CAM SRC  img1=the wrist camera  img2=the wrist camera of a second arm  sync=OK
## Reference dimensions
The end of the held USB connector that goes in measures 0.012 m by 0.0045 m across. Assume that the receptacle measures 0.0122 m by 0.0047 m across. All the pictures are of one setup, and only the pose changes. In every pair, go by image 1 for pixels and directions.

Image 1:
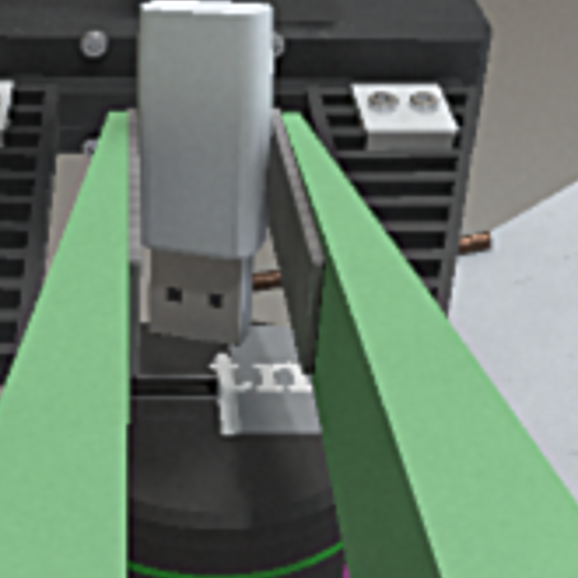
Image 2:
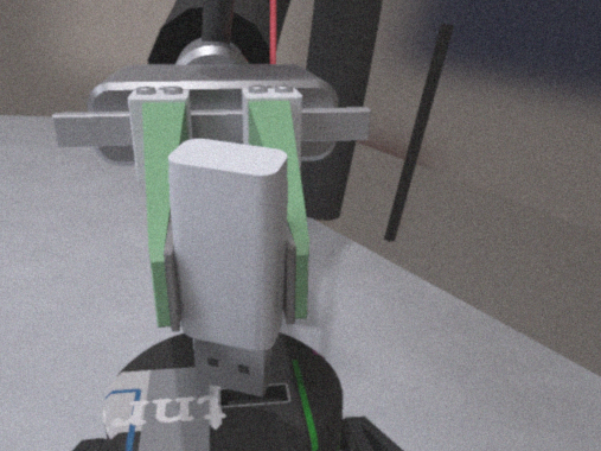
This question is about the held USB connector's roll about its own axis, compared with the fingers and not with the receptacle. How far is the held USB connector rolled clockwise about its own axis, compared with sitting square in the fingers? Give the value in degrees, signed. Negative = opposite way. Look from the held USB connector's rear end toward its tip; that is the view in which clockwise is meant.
+22

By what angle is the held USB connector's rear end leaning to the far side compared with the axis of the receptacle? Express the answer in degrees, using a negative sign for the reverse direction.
+9

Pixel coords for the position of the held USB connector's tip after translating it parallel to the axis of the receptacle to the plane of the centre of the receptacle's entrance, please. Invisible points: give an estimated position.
(197, 373)

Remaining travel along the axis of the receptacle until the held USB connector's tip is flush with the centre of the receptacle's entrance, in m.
0.0060 m

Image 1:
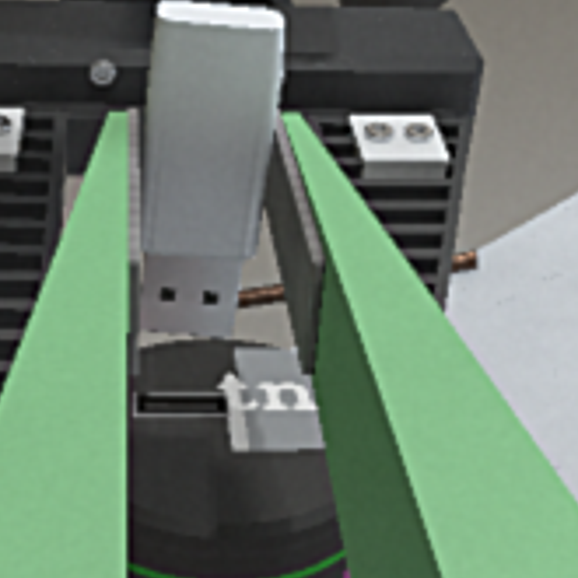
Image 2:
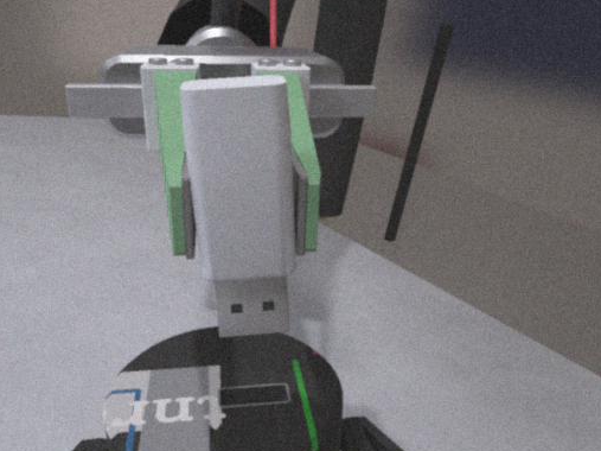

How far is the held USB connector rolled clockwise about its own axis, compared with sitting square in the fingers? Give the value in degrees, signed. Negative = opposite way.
+2

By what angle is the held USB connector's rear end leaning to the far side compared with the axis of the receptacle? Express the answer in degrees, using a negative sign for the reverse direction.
+2

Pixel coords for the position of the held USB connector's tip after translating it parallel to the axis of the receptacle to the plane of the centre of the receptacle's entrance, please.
(178, 412)

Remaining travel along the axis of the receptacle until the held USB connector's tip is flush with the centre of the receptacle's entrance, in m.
0.0134 m

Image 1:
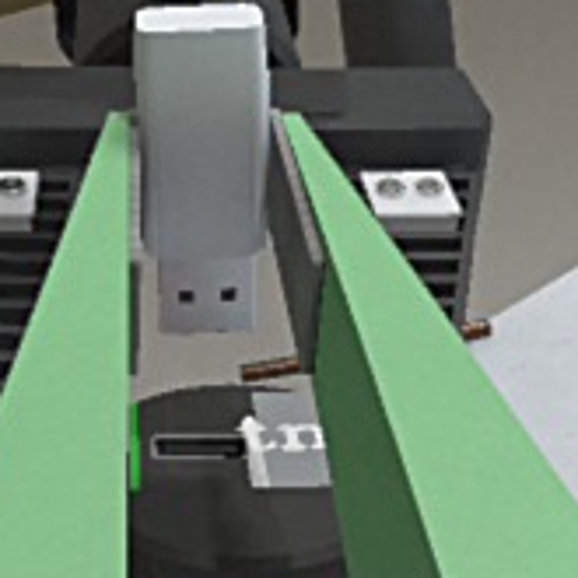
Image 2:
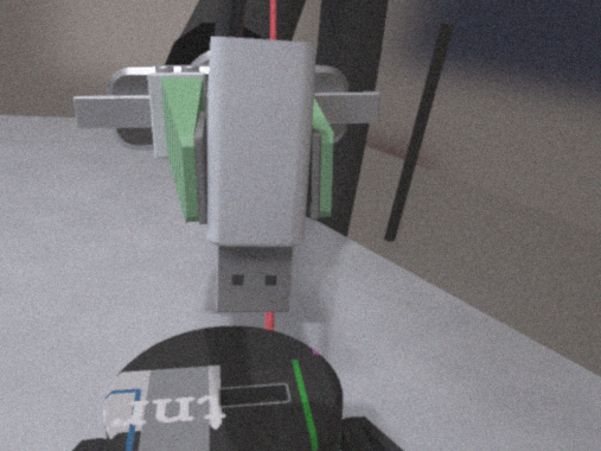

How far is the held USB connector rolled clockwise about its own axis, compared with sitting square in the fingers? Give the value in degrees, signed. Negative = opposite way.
0

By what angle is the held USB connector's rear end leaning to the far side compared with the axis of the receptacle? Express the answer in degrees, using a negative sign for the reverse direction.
-5

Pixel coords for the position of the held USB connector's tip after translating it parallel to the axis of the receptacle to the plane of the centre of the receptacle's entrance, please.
(200, 447)

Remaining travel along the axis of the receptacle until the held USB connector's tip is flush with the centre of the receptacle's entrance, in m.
0.0186 m

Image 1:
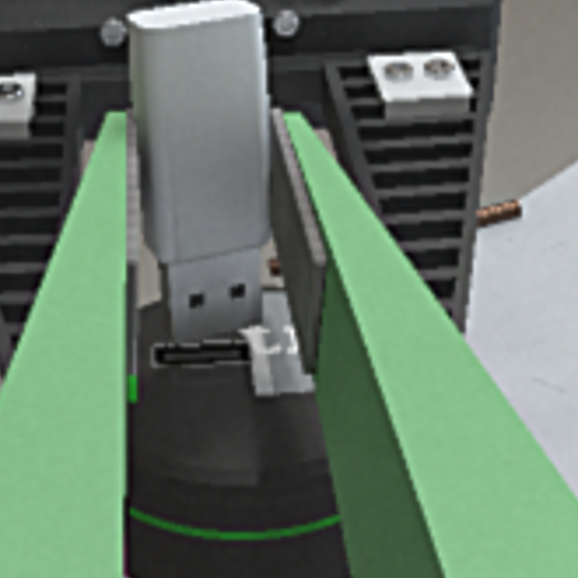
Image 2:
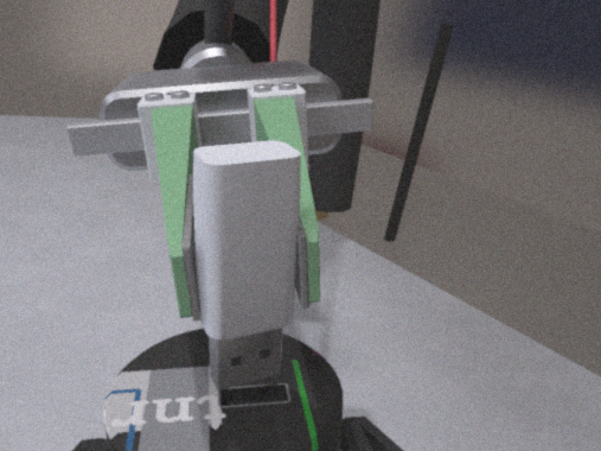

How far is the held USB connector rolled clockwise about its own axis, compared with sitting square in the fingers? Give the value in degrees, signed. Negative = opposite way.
-17

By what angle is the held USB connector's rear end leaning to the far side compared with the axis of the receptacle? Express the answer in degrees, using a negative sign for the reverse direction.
+3

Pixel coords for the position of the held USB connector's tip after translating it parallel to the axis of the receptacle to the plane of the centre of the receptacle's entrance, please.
(213, 356)

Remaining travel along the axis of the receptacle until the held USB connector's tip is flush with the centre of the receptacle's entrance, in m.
0.0042 m

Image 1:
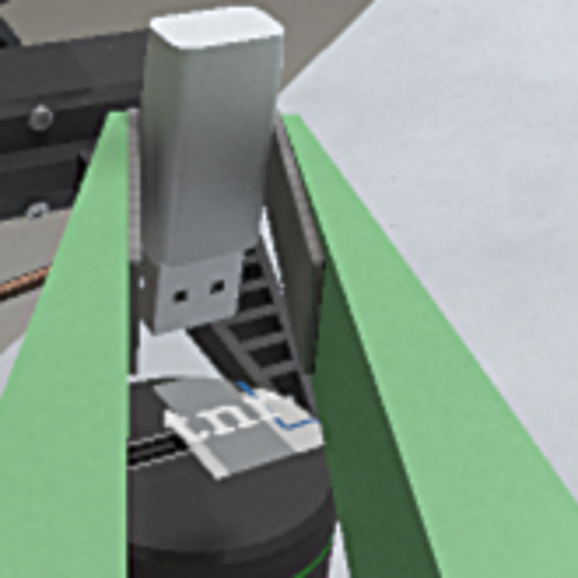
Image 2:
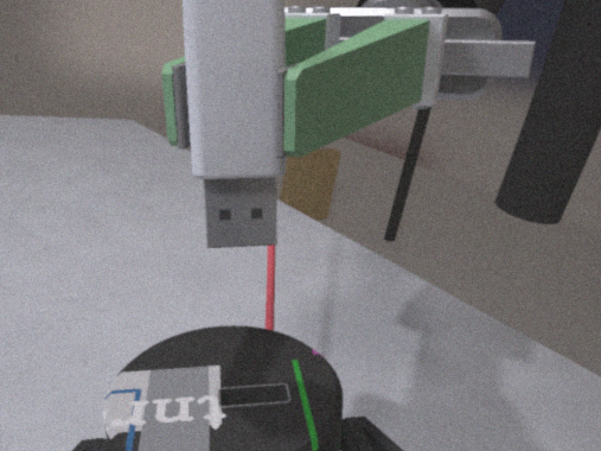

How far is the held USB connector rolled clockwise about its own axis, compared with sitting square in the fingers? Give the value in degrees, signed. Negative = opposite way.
-26

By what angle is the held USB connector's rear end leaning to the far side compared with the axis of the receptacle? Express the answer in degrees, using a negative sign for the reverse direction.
-6

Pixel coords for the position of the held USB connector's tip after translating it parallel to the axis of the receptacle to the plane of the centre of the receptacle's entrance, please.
(178, 479)

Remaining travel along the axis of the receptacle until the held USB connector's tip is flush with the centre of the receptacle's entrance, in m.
0.0269 m

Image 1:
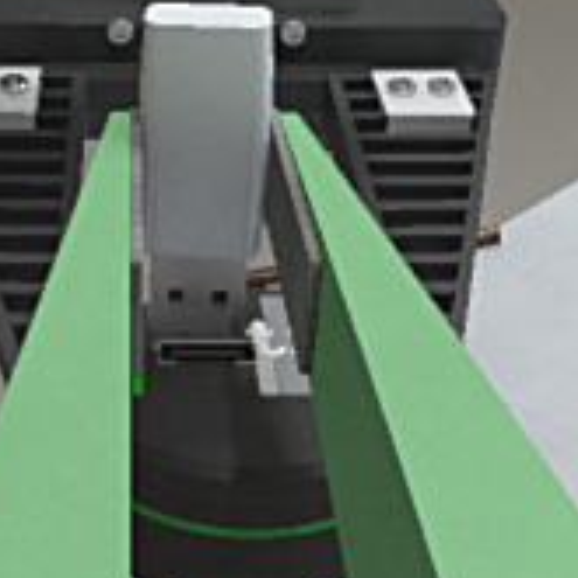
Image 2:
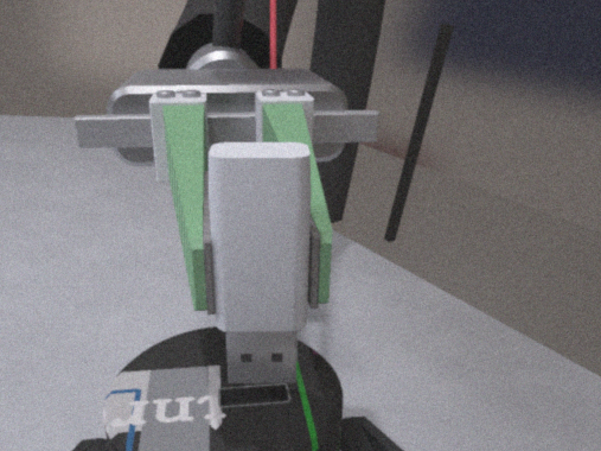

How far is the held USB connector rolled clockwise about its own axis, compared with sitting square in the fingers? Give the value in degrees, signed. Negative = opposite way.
+6

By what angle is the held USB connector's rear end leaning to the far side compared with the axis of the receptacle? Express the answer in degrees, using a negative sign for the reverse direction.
+1

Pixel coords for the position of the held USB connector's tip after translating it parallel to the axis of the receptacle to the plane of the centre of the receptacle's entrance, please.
(195, 353)

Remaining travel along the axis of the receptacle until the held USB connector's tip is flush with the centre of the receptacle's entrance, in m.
0.0040 m
